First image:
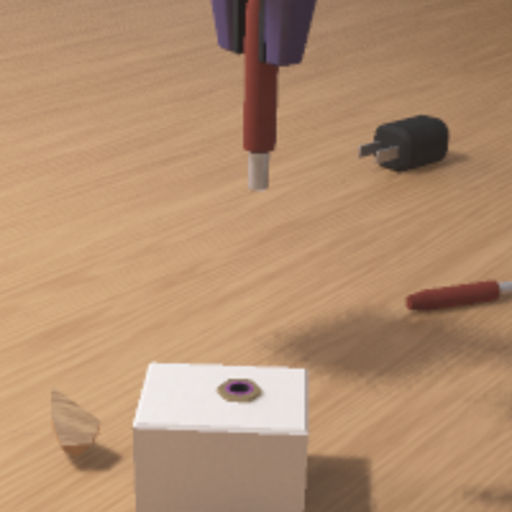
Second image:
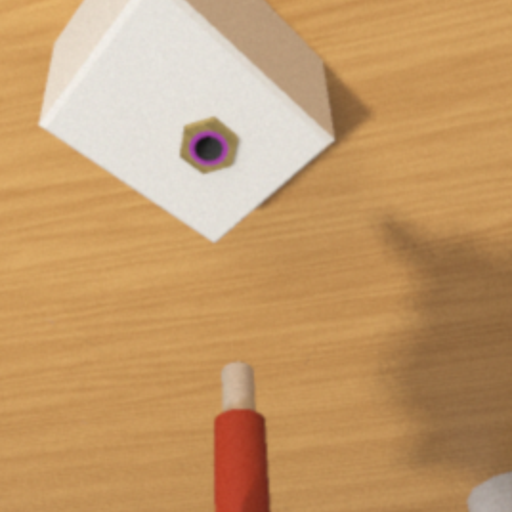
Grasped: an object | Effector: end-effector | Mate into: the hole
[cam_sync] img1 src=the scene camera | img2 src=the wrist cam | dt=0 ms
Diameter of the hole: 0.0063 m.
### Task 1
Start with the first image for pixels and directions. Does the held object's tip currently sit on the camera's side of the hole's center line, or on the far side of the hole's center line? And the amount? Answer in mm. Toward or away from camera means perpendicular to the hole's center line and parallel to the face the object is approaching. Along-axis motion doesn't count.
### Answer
far side, 2.8 mm

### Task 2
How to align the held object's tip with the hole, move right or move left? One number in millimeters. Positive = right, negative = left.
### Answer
-3.8

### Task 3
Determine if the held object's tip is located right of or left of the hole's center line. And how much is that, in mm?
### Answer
right, 3.8 mm
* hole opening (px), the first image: (239, 388)
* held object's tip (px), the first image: (258, 189)
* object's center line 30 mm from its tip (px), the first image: (261, 71)
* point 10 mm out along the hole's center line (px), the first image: (240, 357)
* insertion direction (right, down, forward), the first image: [-0.01, 0.84, 0.55]
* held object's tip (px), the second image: (237, 368)
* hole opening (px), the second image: (208, 148)
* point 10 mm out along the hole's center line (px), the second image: (208, 179)
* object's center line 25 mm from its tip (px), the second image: (242, 500)
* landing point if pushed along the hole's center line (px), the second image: (230, 150)
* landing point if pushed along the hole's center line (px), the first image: (252, 384)
